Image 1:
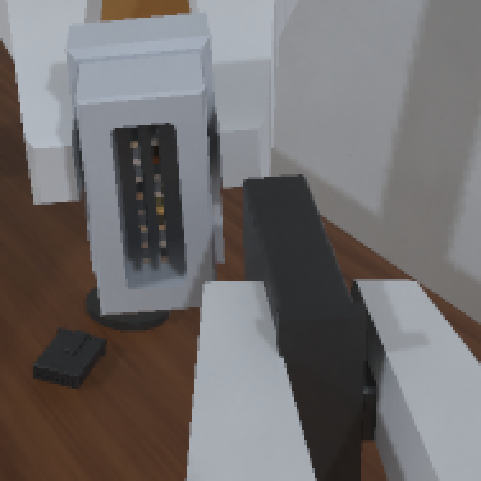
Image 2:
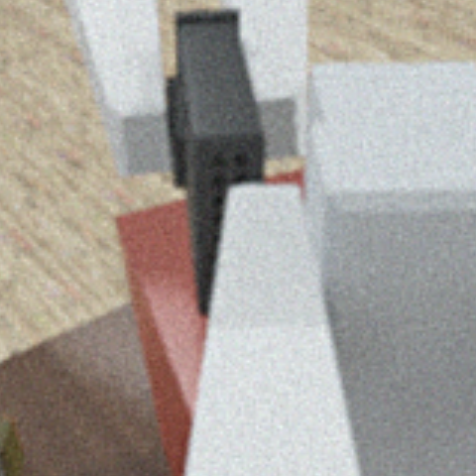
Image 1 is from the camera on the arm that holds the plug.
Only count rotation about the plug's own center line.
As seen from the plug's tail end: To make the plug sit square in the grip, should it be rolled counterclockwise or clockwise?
clockwise
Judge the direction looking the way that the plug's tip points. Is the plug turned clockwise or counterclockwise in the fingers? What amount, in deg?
4° counterclockwise
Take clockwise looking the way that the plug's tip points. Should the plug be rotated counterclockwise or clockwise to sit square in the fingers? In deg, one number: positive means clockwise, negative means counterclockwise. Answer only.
4
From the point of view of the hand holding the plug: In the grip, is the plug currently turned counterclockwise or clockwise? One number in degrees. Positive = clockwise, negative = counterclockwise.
-4
